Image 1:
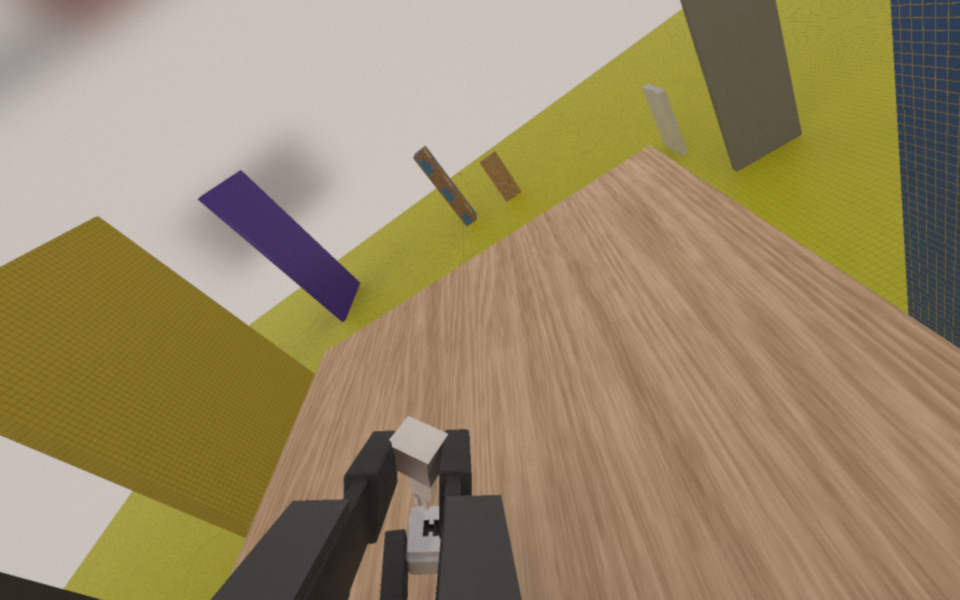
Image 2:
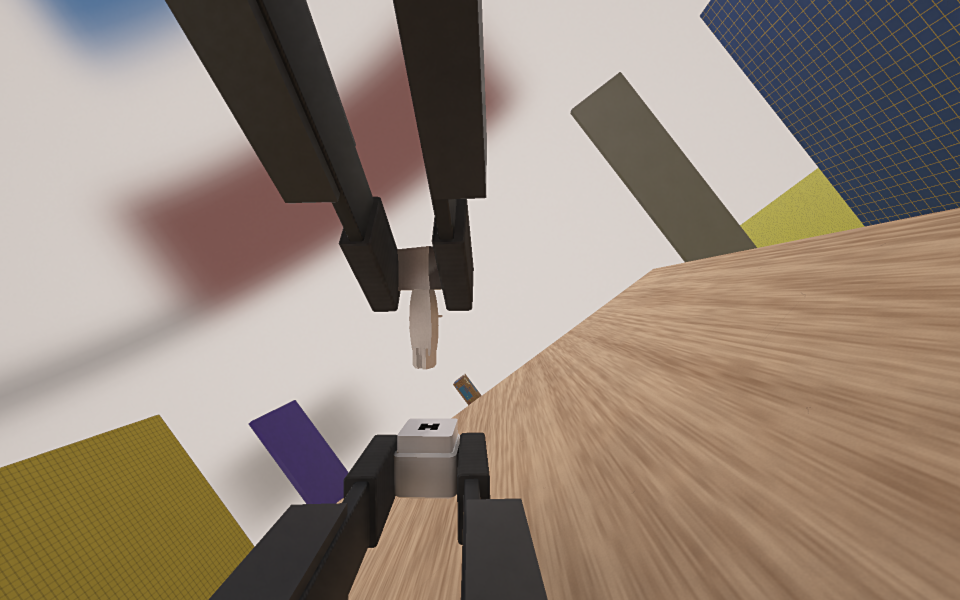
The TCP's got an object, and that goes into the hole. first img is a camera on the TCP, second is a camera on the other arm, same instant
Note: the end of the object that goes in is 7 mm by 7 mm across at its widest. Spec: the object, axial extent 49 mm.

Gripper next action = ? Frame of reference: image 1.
Turn the object 29° counterclockwise, as seen from its rear end. Shift the object 1.3 mm right and 0.8 mm to the near side. Then slide it straight in.
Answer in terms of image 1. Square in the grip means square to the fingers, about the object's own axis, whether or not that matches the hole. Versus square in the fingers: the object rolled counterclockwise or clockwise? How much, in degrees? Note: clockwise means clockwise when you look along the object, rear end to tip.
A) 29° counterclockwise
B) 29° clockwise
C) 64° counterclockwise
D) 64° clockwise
B
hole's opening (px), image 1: (431, 527)
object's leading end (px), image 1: (425, 502)
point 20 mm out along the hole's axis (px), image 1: (428, 507)
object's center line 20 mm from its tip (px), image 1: (422, 478)
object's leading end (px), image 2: (424, 368)
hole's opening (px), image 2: (429, 426)
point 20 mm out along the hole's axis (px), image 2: (428, 378)
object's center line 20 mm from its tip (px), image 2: (423, 319)
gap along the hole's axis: 24.2 mm
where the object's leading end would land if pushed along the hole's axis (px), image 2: (425, 426)
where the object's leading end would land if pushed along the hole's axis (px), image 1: (428, 526)
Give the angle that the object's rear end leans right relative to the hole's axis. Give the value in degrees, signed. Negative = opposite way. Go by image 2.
0
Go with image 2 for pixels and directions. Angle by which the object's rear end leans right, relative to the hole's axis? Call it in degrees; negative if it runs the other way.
0
